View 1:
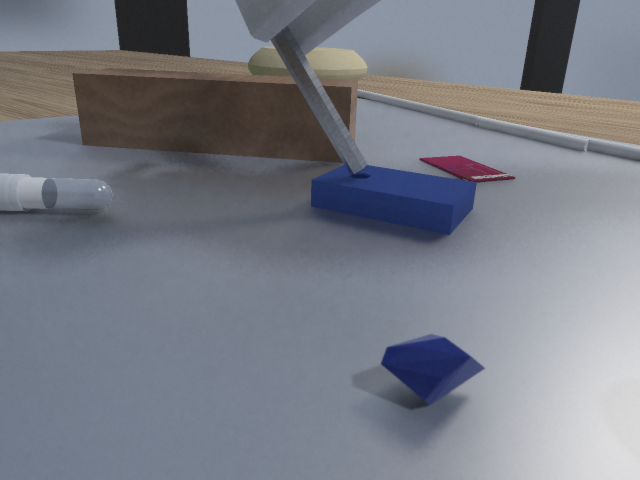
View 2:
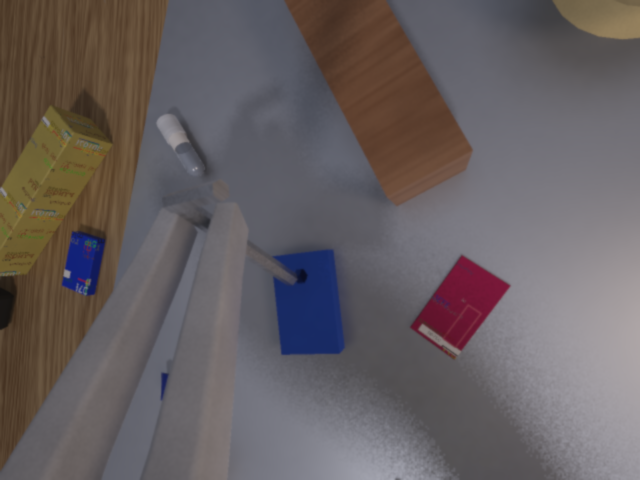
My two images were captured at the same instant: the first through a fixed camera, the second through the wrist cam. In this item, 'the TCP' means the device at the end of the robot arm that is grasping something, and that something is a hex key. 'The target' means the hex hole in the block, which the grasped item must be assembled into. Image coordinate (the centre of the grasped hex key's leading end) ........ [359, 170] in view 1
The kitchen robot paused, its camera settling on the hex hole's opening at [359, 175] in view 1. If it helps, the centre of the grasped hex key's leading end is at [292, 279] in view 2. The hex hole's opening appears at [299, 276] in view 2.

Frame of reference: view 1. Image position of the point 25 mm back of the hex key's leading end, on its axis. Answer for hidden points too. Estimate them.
[324, 111]

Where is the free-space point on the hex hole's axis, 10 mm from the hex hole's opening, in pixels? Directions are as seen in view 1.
[360, 149]

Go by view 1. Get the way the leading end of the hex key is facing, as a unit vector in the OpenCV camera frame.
[0.51, 0.81, 0.29]

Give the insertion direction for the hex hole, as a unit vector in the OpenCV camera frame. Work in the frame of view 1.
[-0.03, 0.92, 0.38]

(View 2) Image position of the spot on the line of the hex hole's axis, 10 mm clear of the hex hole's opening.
[292, 277]

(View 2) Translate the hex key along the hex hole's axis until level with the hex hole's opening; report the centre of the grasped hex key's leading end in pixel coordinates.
[294, 279]

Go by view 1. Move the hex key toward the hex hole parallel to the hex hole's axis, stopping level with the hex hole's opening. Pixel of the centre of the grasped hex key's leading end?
[358, 178]

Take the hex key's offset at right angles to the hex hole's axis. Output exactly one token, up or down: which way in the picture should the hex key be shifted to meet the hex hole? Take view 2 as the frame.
up

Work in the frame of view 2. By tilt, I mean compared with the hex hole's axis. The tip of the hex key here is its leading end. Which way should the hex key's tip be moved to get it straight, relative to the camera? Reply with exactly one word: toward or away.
away

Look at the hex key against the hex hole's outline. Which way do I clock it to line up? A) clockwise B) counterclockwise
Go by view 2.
B

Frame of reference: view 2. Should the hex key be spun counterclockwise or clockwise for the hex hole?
Counterclockwise

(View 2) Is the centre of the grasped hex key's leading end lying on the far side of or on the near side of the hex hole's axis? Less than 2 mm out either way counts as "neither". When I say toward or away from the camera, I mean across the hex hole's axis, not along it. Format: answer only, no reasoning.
far side

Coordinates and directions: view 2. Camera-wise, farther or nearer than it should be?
Farther

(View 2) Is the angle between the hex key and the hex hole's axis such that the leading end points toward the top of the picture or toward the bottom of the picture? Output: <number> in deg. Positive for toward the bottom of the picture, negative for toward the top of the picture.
31

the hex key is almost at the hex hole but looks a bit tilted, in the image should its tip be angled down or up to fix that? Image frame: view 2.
its tip should be angled up.

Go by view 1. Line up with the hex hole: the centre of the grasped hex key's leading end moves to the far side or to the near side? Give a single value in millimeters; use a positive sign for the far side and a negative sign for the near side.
3.6

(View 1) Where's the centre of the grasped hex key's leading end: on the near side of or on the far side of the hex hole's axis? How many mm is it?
3.6 mm to the near side

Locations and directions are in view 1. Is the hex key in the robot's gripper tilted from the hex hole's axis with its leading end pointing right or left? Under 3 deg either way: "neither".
right

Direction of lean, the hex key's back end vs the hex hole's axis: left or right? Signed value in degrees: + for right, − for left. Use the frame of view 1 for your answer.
-33
